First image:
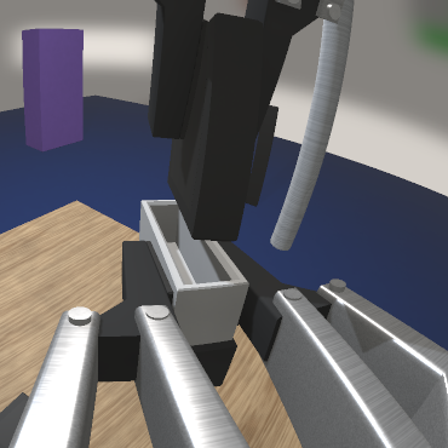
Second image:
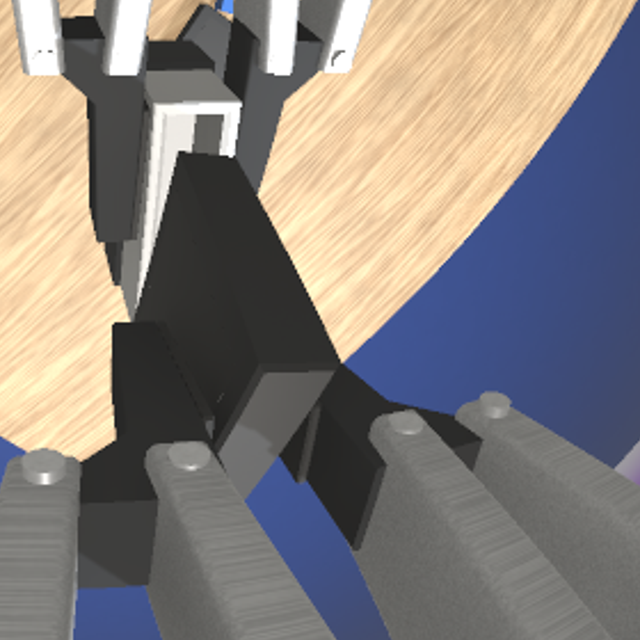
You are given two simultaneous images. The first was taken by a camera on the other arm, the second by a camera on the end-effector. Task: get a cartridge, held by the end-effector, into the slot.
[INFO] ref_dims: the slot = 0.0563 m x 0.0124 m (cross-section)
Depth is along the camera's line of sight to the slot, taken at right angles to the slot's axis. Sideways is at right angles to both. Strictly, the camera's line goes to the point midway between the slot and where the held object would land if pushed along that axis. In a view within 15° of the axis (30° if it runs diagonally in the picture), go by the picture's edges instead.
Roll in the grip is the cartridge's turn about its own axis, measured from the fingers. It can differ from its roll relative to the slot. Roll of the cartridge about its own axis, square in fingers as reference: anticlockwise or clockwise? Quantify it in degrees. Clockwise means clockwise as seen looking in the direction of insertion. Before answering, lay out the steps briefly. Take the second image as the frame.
Across its leading end, its midline runs from (151, 262) to (196, 265)
Square in the fingers, that would run from (151, 264) to (196, 263)
So it's rolled about 7° clockwise
Answer: Clockwise, 7°

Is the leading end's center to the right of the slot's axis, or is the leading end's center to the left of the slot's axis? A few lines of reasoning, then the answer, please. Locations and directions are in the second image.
Leading end at (174, 264), slot at (183, 232)
Gap along the axis ≈ 7.5 mm
Pushed straight in, it lands at (166, 244)
Its miss has a component of 21.2 px to the left
Scale that way ≈ 4.41 px/mm
Offset = 21.2 / 4.41 = 4.8 mm
Answer: Left

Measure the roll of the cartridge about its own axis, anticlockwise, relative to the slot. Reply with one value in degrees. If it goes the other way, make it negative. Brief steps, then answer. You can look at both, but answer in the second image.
Across its leading end, its midline runs from (151, 262) to (196, 265)
Matched to the slot, that would run from (151, 264) to (196, 263)
So it's rolled about 7° clockwise
Answer: -7
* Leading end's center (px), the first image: (193, 206)
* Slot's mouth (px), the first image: (182, 231)
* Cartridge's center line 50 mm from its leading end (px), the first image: (210, 50)
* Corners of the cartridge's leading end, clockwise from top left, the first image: (169, 184), (193, 186), (232, 241), (193, 239)
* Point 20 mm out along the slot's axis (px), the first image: (188, 171)
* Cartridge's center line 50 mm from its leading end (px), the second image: (225, 465)
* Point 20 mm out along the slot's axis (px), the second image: (210, 289)
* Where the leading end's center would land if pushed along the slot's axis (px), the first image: (191, 227)

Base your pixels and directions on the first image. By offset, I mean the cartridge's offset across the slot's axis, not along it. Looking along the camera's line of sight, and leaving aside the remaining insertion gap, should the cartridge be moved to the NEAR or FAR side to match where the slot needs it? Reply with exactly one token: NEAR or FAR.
NEAR

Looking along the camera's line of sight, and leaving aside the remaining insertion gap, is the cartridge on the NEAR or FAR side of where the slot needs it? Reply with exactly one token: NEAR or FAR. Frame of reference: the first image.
FAR
